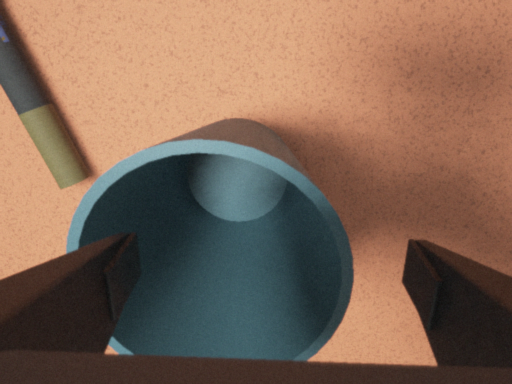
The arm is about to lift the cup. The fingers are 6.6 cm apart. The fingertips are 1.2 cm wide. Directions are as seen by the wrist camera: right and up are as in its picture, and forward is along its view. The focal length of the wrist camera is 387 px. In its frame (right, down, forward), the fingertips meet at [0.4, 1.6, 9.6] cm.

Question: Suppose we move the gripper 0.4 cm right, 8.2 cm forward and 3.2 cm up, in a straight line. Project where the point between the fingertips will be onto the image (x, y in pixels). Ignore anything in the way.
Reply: [272, 157]

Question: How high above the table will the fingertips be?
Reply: 2.3 cm

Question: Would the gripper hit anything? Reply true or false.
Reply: true
